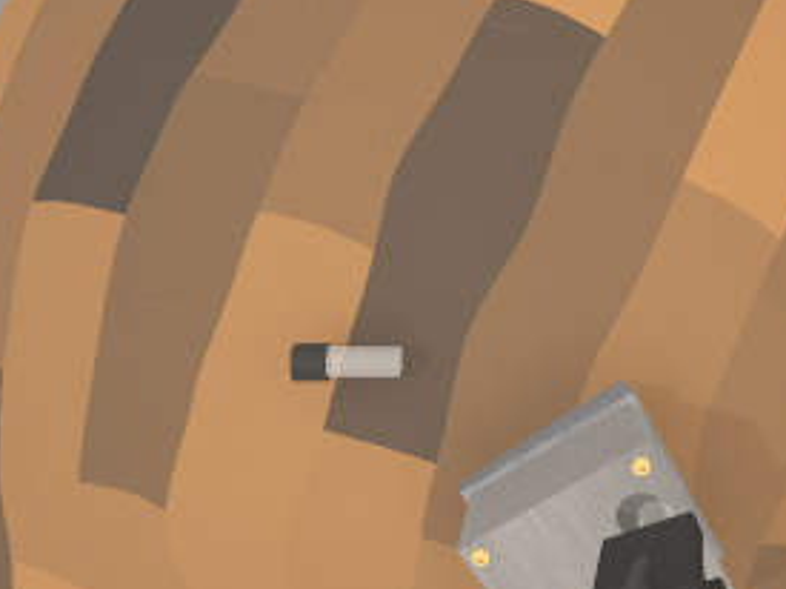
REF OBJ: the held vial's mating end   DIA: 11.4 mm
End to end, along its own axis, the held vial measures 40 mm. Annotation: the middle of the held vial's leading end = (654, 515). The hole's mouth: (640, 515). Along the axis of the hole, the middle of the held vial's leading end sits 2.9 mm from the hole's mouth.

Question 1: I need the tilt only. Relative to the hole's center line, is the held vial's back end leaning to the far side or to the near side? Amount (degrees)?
Can't tell exactly from this view: somewhere between 10° to the near side and 31° to the far side. A closer look or another angle would help.
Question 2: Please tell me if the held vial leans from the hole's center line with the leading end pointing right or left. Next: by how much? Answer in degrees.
Can't tell exactly from this view: probably between 33° left and 8° right. A closer look or another angle would help.
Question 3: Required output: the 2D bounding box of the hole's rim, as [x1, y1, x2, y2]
[615, 492, 664, 537]
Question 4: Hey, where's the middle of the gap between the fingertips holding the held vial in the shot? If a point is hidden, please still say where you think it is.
(667, 569)
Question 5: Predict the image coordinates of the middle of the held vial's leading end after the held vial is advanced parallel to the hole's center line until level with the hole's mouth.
(653, 512)
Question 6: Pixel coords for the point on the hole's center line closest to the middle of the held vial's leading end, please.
(641, 519)
